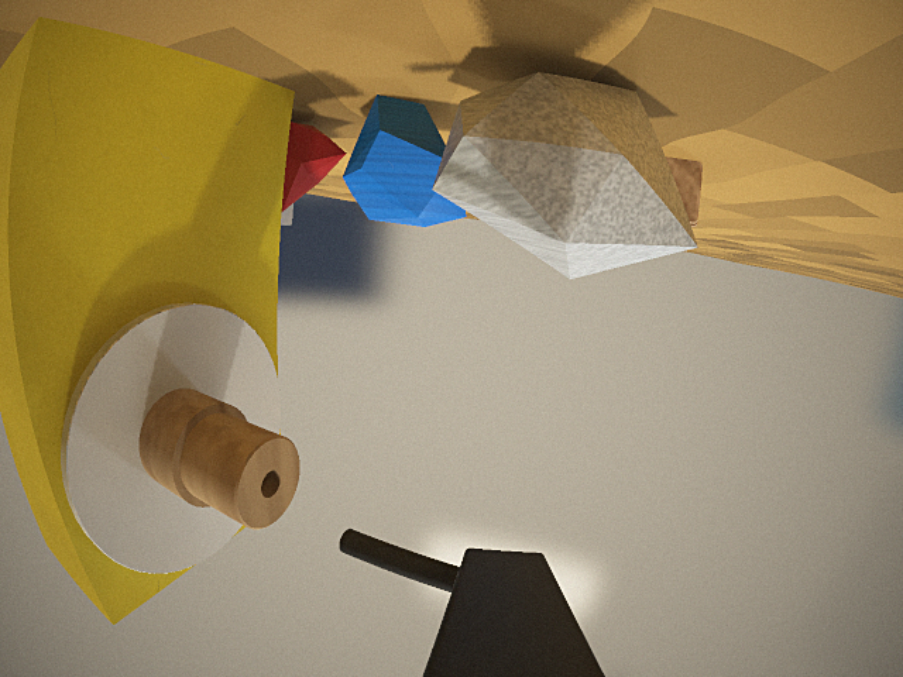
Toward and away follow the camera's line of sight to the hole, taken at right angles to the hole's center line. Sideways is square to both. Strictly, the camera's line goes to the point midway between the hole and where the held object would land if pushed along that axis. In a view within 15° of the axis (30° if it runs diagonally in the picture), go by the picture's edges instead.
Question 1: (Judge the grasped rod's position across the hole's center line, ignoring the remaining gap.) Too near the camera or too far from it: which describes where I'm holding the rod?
Too near the camera.
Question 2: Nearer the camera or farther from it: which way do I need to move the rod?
Farther from it.
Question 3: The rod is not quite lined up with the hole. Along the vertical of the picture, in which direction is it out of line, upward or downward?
Downward
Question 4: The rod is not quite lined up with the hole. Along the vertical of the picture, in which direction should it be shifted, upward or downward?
Upward
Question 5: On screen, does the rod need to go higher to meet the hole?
Yes
